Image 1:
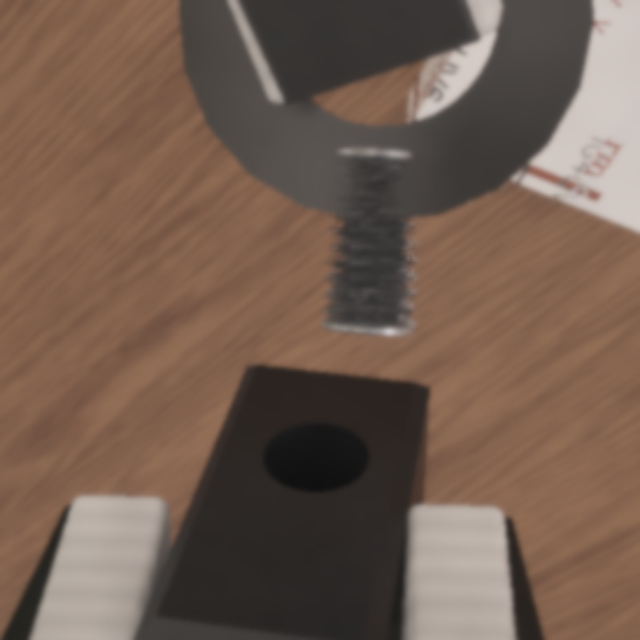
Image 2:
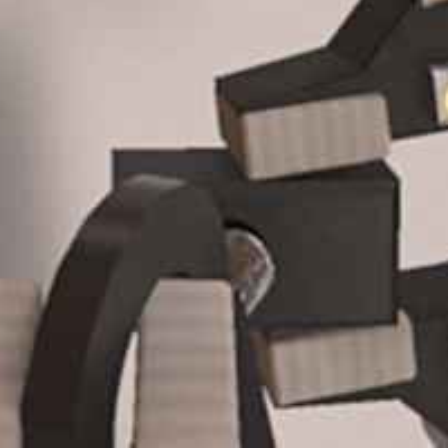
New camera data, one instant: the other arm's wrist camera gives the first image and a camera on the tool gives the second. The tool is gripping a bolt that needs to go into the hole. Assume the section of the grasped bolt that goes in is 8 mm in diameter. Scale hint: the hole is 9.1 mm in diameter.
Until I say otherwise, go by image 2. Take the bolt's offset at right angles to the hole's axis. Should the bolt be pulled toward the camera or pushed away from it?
pushed
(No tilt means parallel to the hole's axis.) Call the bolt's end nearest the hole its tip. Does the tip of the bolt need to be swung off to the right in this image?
No.
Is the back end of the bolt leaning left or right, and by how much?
Left, 26°
